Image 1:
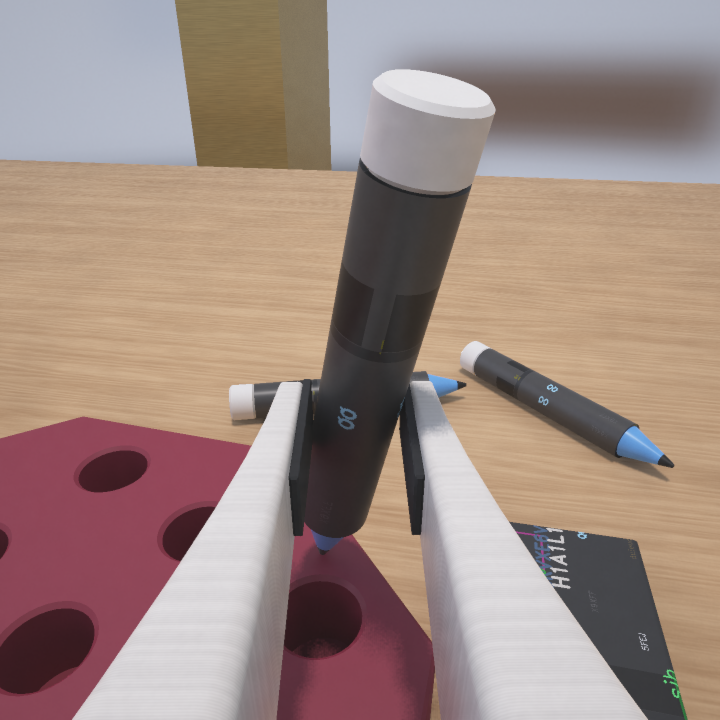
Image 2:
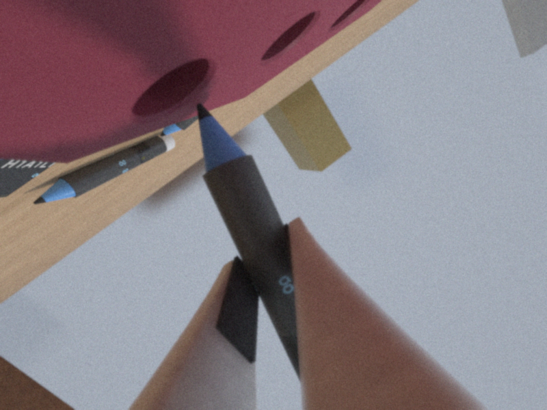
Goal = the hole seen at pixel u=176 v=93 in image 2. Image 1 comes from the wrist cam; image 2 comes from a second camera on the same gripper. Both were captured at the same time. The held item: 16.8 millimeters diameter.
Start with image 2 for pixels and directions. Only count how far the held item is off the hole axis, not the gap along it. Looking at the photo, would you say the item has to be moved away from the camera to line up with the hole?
No
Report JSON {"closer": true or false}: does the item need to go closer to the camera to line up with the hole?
{"closer": true}
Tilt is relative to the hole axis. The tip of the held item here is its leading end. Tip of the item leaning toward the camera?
No
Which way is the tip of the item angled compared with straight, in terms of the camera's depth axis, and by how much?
Away from the camera, 10°
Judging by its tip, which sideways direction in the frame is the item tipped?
Right
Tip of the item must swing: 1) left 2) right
1
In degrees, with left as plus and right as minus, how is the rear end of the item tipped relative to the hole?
+12°
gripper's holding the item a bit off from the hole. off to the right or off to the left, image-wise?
to the right
